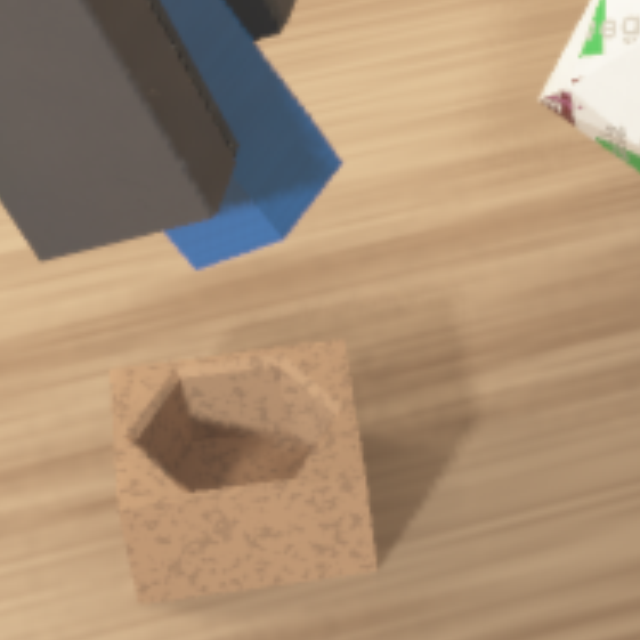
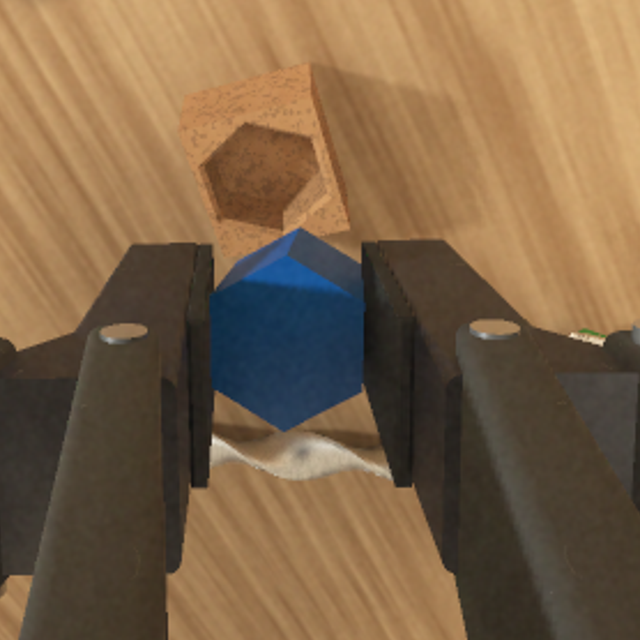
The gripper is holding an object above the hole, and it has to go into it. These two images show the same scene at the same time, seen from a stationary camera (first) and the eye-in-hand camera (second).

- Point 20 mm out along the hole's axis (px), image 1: (211, 284)
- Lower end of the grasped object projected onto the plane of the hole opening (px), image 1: (285, 392)
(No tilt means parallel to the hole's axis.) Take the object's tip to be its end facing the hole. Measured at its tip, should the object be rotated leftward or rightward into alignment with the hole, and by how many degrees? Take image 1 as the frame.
Leftward, 26°
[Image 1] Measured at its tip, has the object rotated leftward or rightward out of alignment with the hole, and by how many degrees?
Rightward, 26°
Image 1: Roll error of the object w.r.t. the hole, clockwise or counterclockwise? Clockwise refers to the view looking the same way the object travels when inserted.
Clockwise
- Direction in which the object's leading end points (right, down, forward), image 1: [0.45, 0.62, 0.65]
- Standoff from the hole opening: 28.2 mm
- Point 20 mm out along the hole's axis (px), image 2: (264, 243)
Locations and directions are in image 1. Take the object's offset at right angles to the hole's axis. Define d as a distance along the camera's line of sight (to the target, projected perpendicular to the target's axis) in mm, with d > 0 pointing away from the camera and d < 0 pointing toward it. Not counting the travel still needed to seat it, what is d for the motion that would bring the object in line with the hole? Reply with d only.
-3.8
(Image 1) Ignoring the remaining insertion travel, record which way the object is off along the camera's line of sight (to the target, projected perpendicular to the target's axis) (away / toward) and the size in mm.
Away, 3.8 mm
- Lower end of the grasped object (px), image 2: (298, 298)
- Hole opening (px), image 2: (265, 181)
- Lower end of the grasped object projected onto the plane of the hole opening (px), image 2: (296, 204)
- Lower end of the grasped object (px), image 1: (255, 194)
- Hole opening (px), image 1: (234, 421)
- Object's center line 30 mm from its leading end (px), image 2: (286, 338)
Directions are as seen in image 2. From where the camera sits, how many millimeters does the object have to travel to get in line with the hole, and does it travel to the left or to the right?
5.4 mm, to the left
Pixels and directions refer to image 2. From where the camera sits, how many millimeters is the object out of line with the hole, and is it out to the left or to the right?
5.4 mm, to the right
